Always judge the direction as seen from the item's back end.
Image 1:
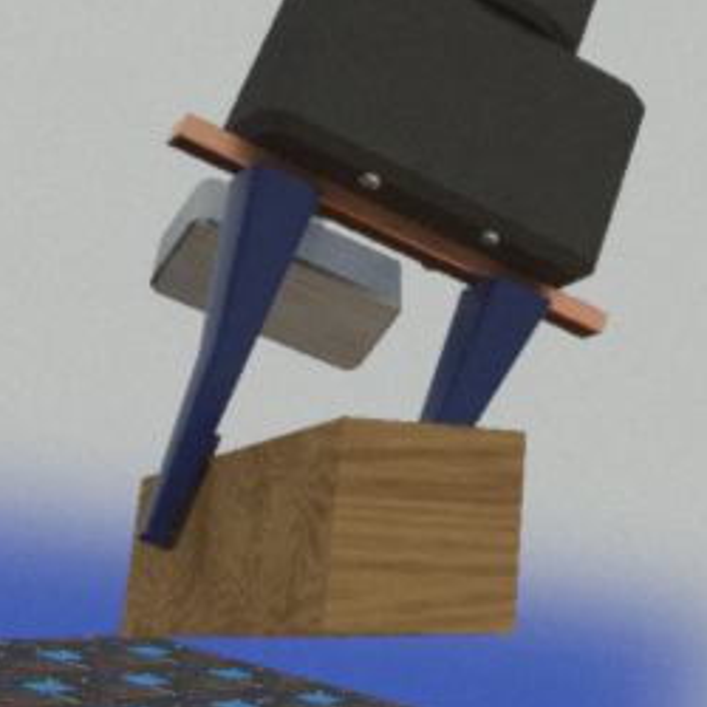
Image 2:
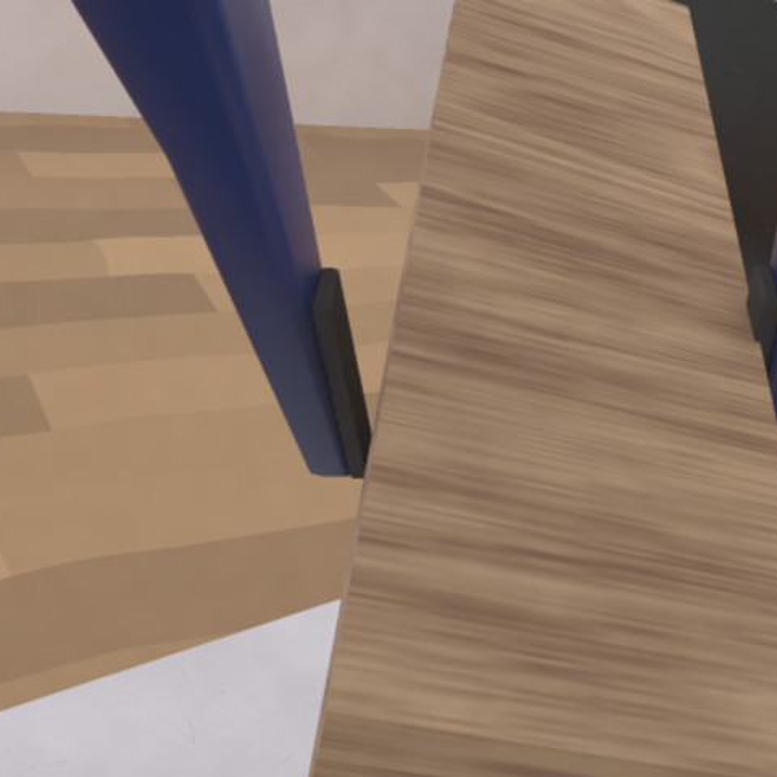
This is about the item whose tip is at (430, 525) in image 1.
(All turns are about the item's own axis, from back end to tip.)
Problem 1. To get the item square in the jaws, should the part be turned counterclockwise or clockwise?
counterclockwise

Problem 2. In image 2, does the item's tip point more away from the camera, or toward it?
away

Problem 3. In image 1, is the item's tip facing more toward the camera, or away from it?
toward
